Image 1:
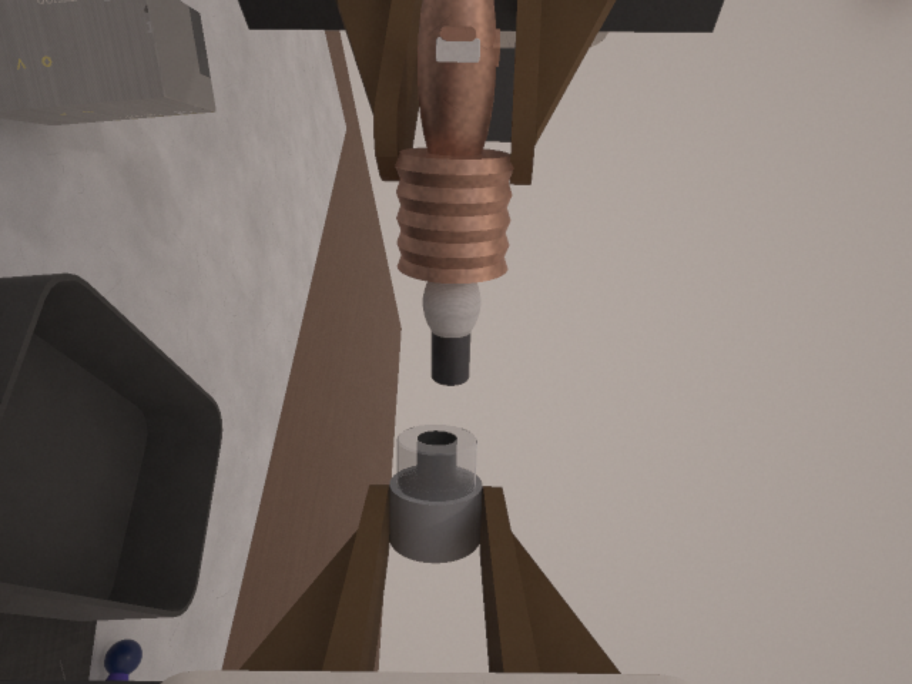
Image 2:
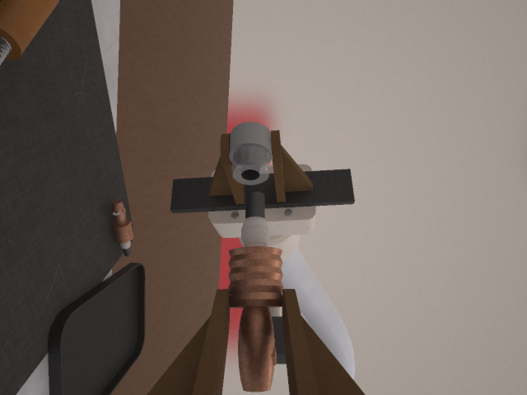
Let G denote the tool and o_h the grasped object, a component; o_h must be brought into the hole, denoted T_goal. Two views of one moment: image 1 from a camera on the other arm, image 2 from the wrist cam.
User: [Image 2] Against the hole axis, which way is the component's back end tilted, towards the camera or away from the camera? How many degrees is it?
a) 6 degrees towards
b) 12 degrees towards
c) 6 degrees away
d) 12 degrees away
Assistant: d
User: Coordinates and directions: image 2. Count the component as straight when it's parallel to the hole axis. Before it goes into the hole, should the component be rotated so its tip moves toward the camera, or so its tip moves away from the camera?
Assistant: It should be rotated so its tip moves away from the camera.
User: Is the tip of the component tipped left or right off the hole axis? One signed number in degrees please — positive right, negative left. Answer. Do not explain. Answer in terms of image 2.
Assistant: -1
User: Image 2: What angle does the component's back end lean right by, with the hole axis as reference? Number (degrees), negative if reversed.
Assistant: 1
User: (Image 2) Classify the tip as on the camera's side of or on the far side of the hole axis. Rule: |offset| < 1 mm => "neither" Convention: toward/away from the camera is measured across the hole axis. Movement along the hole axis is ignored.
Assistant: camera's side
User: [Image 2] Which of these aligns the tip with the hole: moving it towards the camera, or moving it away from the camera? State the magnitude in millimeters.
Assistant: away, 3.2 mm
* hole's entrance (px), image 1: (437, 437)
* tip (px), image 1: (450, 377)
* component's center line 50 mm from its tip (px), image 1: (455, 137)
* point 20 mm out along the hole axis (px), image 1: (439, 348)
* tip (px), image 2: (255, 194)
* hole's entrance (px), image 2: (250, 175)
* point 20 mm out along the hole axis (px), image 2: (250, 212)
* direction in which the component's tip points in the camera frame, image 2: [-0.02, -0.94, 0.34]
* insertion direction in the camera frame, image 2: [-0.01, -0.85, 0.52]
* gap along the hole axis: 13.0 mm
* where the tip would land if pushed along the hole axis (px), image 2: (255, 171)
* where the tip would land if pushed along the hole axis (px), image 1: (448, 433)
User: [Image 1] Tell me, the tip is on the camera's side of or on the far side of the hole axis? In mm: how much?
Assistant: far side, 2.9 mm
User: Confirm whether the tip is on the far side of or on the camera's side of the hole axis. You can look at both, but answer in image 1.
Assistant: far side
